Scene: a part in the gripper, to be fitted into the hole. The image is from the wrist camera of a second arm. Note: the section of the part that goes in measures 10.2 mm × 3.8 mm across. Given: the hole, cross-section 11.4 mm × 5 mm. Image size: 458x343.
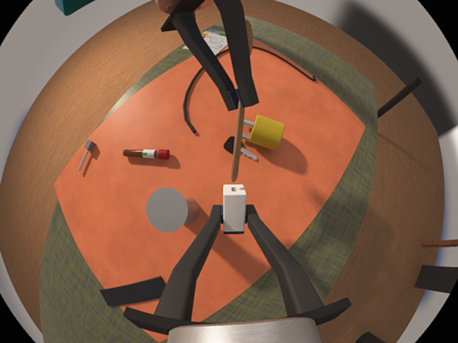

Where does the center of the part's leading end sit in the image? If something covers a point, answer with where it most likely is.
(233, 181)
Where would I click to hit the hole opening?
(234, 189)
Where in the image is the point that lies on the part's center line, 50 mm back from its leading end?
(240, 122)
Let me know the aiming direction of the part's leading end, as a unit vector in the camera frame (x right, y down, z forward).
[-0.10, 0.97, 0.24]
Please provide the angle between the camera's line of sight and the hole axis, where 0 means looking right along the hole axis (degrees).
70°
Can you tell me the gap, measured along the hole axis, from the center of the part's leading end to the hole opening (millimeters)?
7.3 mm
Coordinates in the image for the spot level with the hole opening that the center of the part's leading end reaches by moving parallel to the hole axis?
(233, 189)
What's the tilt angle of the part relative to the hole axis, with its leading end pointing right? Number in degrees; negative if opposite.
-5
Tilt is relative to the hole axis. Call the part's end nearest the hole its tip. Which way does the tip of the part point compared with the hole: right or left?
Left
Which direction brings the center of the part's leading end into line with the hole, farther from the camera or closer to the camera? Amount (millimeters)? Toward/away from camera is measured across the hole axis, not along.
Hard to tell from this view: probably between 5.0 mm closer and 6.0 mm farther. A closer look or another angle would help.
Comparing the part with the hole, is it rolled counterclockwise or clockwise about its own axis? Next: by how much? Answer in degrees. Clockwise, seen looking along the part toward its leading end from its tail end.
Hard to tell from this view: somewhere between 35° clockwise and 4° counterclockwise. A closer look or another angle would help.
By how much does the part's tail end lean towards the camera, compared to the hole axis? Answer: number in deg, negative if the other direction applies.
0
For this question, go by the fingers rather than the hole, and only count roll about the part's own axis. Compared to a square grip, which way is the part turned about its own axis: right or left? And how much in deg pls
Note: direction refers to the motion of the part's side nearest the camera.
Hard to tell from this view: probably between 17° right and 56° right. A closer look or another angle would help.
